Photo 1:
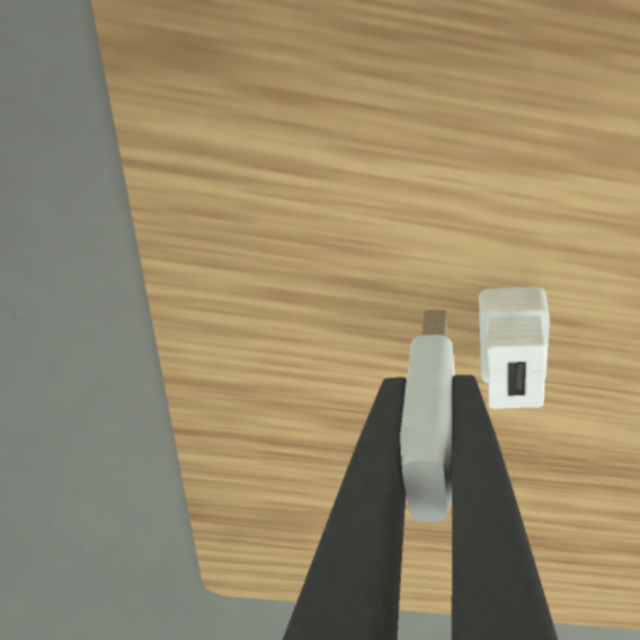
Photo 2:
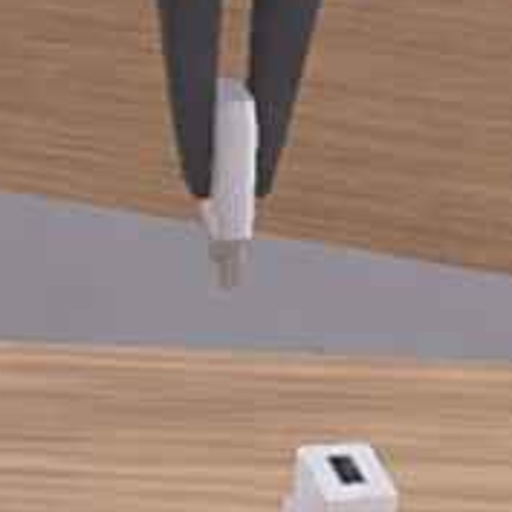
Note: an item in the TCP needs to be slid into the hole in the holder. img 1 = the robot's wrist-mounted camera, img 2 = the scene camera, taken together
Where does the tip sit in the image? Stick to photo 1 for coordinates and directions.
(437, 332)

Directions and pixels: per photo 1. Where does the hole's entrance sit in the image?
(516, 379)

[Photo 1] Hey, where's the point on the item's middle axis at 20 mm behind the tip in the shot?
(432, 400)

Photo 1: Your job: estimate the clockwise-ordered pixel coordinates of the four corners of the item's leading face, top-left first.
(423, 309), (446, 308), (449, 354), (428, 355)

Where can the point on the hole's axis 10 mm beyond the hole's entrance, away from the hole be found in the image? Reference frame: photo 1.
(518, 404)

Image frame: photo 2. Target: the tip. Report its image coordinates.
(223, 277)

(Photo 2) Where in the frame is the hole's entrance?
(346, 469)

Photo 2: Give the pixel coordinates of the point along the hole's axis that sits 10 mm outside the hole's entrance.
(349, 425)

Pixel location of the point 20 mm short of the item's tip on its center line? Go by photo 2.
(226, 189)

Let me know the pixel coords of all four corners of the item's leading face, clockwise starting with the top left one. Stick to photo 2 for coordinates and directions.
(207, 267), (227, 266), (240, 288), (219, 289)

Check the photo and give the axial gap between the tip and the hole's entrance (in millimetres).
27.1

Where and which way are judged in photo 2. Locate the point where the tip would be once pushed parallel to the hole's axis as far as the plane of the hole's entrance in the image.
(217, 392)

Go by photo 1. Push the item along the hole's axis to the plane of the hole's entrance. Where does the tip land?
(440, 261)

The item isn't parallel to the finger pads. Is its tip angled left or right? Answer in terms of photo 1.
Right

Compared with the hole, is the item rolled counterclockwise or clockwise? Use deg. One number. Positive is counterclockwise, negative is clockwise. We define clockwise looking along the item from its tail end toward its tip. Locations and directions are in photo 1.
0.0

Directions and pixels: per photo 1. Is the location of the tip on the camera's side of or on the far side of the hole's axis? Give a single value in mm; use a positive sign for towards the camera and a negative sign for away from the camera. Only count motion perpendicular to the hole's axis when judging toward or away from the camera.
38.4

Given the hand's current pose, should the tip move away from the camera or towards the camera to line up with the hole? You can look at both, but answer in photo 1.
Away

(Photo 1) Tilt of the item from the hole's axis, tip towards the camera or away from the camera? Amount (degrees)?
0.1° towards

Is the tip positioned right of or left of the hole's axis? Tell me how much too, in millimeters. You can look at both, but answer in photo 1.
18.3 mm left

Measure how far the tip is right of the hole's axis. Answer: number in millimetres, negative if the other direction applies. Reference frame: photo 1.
-18.3

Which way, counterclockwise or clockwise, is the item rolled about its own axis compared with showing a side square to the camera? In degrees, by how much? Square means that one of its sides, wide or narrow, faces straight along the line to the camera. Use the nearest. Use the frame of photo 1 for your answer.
7.3° counterclockwise

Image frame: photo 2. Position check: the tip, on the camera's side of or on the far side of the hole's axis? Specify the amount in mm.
32.0 mm to the far side
